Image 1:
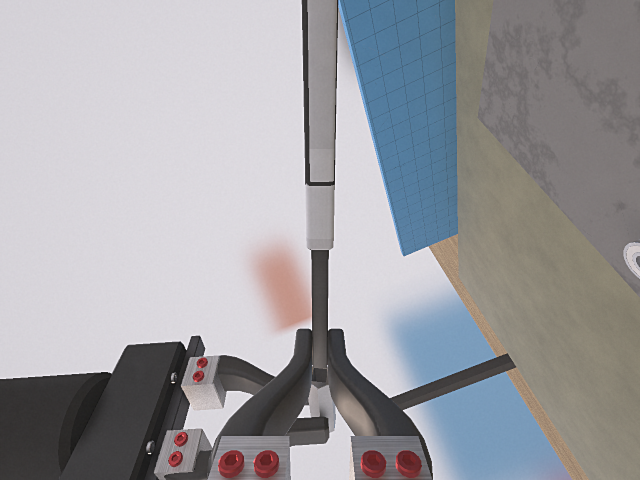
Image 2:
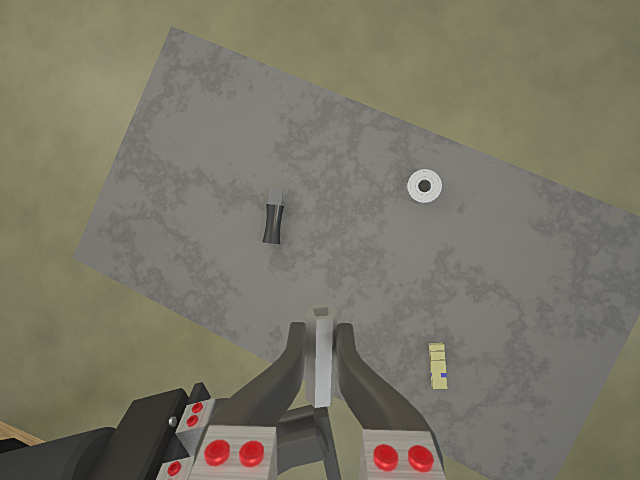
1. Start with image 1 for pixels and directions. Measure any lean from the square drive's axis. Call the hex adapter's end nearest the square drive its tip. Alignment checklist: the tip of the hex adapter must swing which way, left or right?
right
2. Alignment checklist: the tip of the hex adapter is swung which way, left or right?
left
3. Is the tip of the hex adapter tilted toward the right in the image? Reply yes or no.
no
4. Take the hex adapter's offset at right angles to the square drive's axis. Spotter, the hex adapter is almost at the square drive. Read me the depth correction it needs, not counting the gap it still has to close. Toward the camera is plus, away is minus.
+1.2 mm
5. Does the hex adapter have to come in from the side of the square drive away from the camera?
Yes
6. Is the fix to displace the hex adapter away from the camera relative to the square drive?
No
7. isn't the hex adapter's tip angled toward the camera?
yes
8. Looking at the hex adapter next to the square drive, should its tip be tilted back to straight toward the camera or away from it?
Its tip should be tilted back away from the camera.
